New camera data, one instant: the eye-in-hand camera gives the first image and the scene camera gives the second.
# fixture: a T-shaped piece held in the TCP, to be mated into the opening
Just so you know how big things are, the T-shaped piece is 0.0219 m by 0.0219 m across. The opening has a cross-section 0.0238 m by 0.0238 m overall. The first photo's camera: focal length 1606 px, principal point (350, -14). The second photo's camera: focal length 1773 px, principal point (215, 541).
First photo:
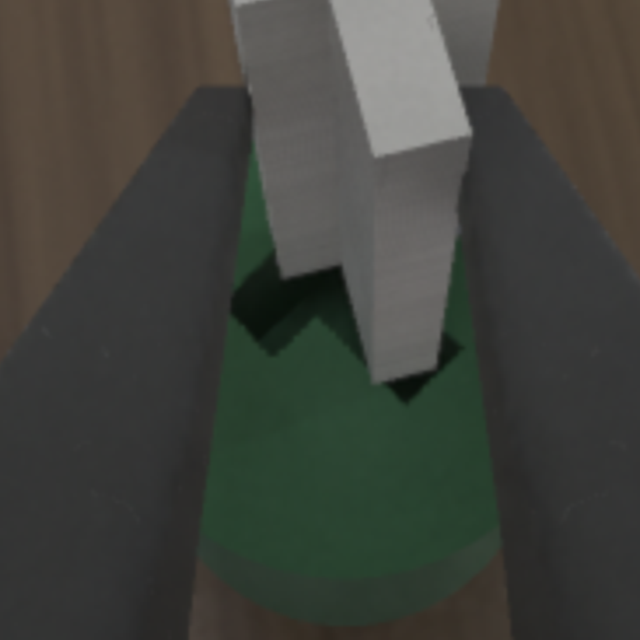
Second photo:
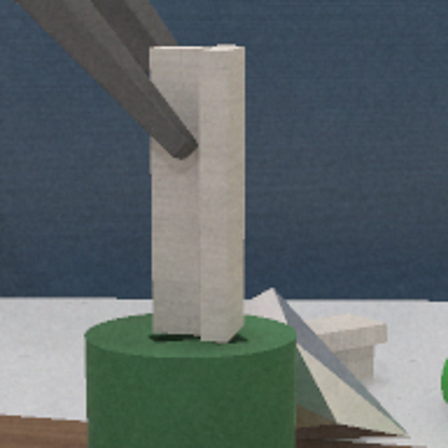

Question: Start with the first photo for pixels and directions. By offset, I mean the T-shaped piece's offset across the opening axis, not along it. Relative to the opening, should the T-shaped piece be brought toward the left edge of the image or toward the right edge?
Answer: It should be brought toward the left edge.
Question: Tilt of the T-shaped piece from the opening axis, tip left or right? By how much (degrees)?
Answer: right, 1°
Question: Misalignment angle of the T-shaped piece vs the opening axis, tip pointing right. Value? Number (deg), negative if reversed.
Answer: 1
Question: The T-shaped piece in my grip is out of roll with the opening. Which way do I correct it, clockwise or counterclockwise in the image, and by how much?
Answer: Counterclockwise, by 30°.
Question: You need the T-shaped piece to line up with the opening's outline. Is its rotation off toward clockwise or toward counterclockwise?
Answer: It's off toward clockwise.
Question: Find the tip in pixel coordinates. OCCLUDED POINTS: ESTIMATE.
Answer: (380, 285)
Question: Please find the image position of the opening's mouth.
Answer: (362, 303)
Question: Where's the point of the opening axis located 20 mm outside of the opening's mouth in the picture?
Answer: (363, 253)
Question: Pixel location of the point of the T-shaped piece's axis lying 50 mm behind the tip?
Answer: (383, 130)
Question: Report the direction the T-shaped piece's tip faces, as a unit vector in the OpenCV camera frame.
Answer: [0.01, 0.45, 0.89]
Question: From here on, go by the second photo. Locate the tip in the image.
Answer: (195, 331)
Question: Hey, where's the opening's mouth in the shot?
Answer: (193, 335)
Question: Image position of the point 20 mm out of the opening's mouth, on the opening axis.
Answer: (193, 262)
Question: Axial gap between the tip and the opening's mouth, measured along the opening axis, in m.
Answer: 0.0016 m
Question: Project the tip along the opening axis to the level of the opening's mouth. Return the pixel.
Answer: (195, 337)
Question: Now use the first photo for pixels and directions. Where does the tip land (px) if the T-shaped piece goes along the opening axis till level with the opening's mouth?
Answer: (379, 289)
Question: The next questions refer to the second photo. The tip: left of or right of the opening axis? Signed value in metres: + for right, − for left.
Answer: 0.0006
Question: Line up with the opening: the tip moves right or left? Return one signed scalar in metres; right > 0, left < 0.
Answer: -0.0006
